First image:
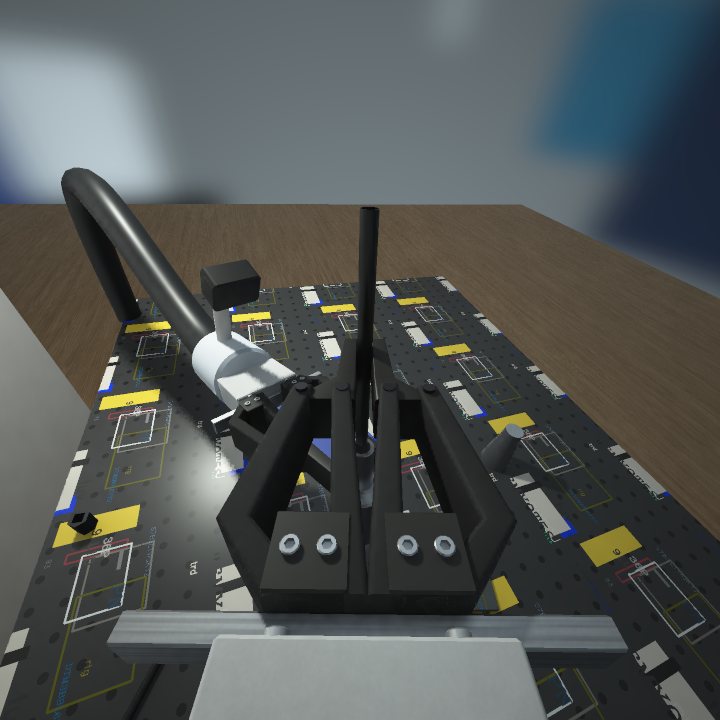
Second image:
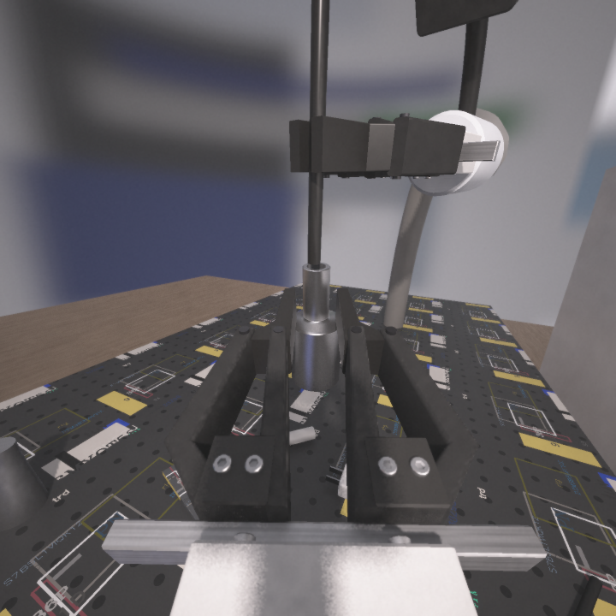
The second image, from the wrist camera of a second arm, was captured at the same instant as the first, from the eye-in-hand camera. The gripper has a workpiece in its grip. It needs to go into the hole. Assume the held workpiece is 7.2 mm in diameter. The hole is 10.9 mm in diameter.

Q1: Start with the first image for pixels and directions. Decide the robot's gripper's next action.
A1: Tilt the workpiece's tail end 2° away from the camera, pivoting on its tip. Move the workpiece 2 mm towards the camera. Then push it straight in.
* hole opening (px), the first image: (361, 446)
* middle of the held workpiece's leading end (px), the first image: (361, 441)
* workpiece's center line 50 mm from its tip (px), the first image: (363, 372)
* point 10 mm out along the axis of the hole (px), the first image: (361, 434)
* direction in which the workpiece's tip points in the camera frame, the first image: [-0.02, 0.82, 0.57]
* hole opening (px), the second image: (316, 266)
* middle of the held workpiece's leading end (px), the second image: (313, 262)
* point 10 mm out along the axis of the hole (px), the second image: (316, 248)
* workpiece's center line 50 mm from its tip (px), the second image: (316, 159)
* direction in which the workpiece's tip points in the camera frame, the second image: [-0.02, 0.91, 0.42]
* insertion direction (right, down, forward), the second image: [0.01, 0.89, 0.46]
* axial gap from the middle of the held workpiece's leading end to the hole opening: 2 mm
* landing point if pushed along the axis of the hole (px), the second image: (313, 267)
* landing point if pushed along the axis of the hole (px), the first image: (361, 443)
